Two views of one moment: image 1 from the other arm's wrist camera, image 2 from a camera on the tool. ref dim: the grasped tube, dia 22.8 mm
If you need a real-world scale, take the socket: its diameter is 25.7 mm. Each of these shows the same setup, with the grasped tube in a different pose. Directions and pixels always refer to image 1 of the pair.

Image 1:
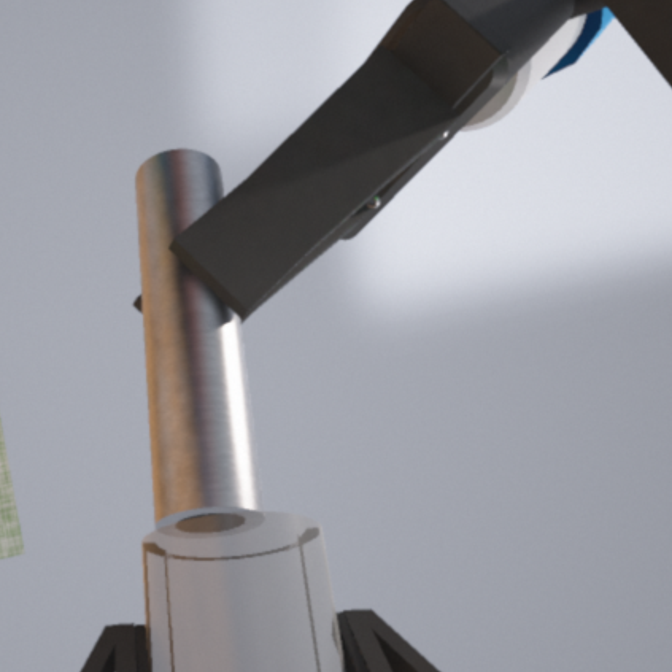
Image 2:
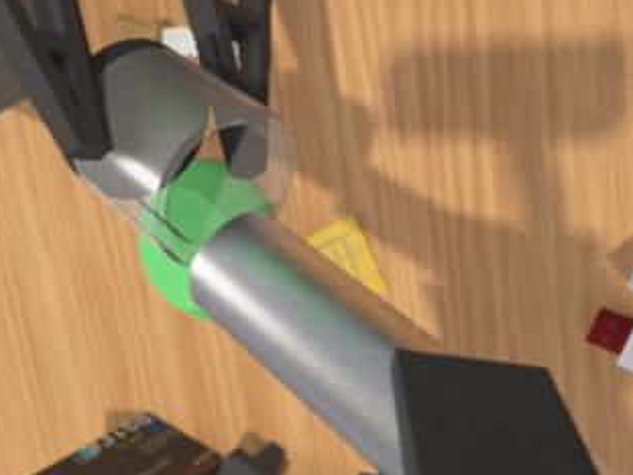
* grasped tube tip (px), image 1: x=210, y=523
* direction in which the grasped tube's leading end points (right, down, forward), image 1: [0.06, 0.87, -0.48]

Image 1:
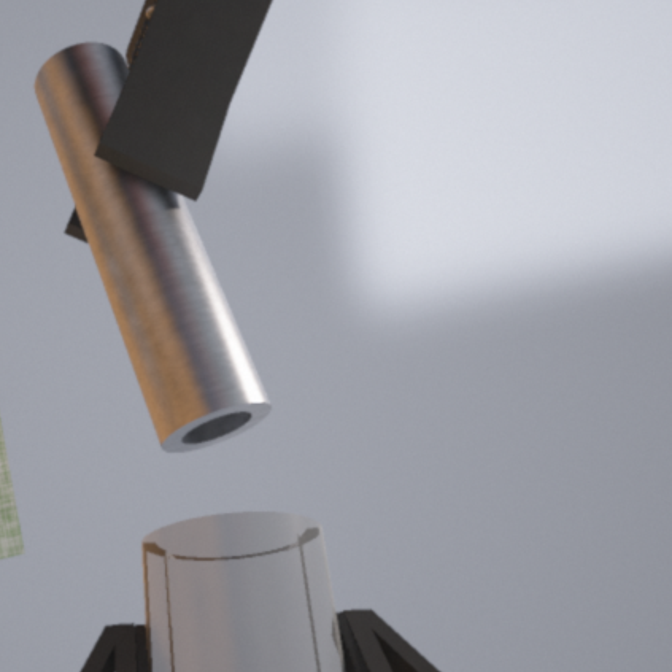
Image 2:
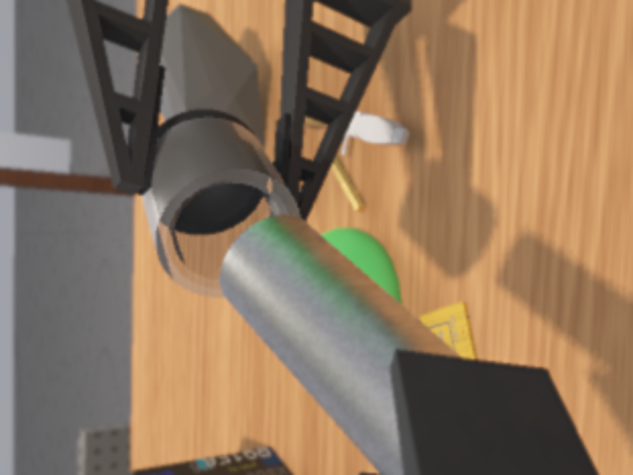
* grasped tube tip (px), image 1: x=216, y=428
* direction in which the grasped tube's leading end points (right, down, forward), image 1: [0.33, 0.86, -0.38]

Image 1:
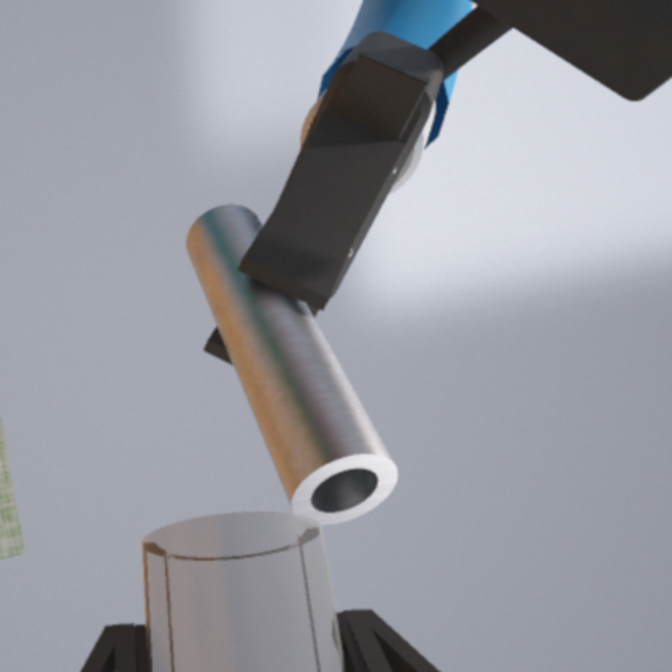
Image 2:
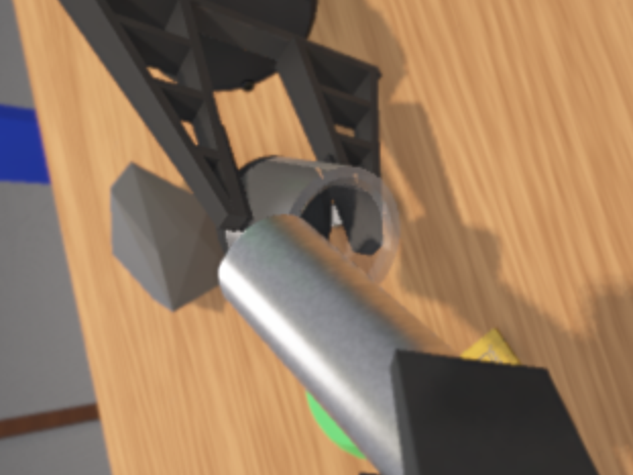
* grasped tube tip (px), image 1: x=344, y=491
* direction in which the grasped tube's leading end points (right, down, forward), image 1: [0.22, 0.66, -0.72]

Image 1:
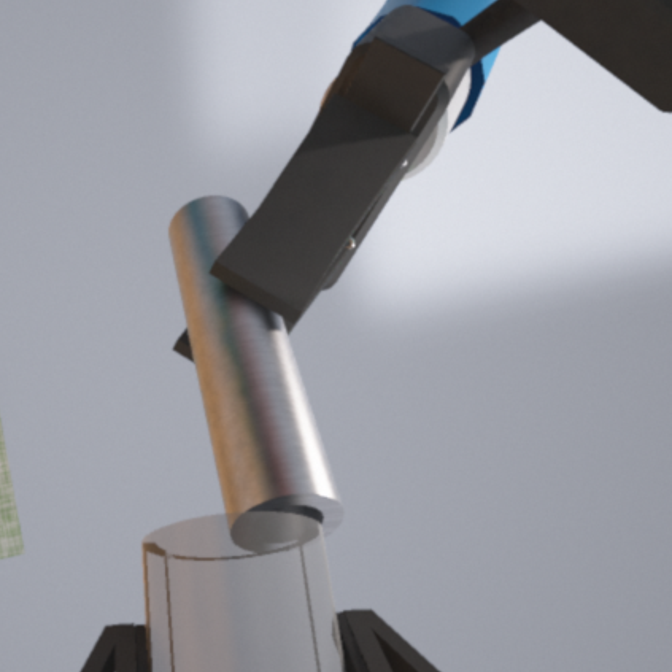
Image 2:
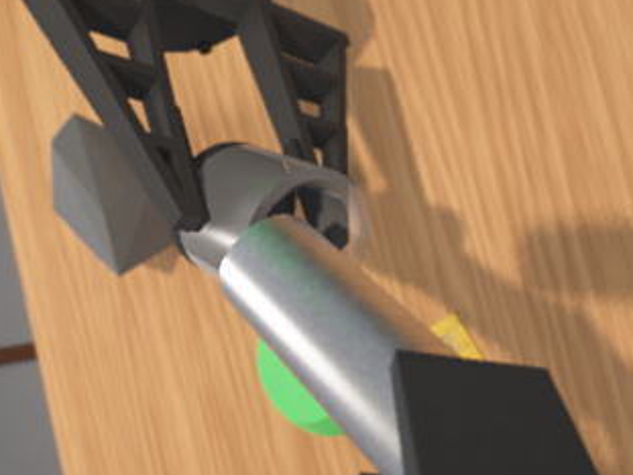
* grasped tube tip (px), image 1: x=287, y=524
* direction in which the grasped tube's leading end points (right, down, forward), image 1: [0.13, 0.73, -0.67]

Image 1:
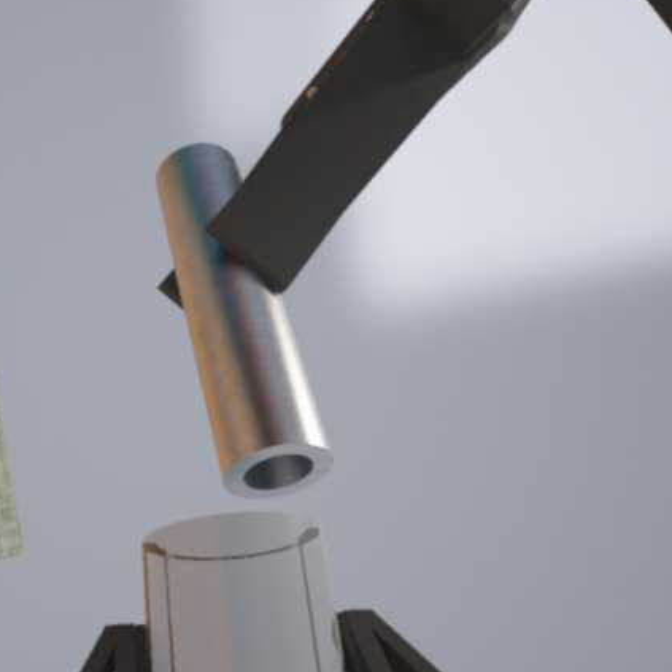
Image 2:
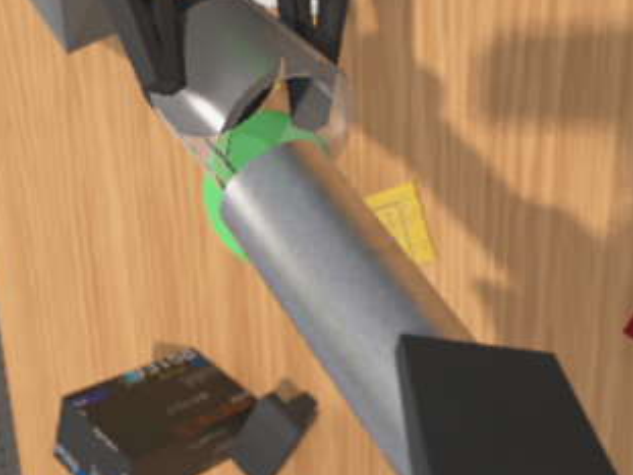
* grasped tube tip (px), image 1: x=278, y=472
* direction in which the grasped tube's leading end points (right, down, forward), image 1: [0.16, 0.78, -0.61]
